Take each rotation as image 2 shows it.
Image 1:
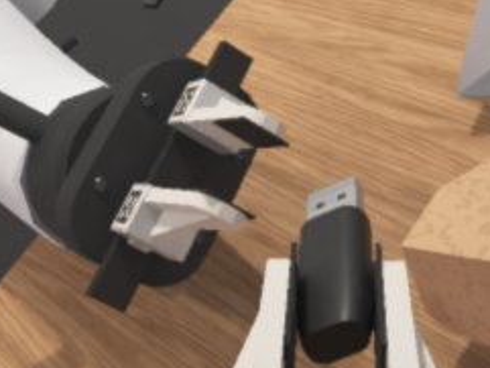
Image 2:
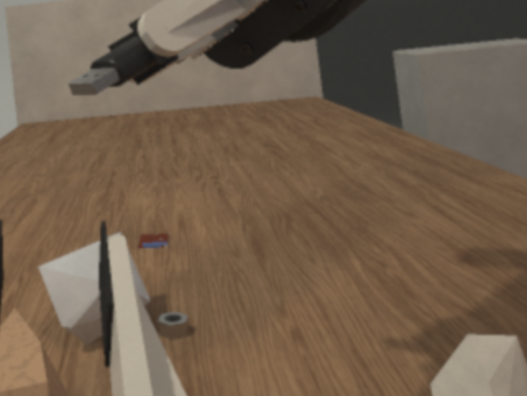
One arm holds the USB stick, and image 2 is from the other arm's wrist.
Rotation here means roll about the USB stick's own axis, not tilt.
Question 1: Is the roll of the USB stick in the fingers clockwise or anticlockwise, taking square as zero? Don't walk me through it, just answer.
Clockwise
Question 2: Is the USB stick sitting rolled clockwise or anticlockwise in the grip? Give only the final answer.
Clockwise
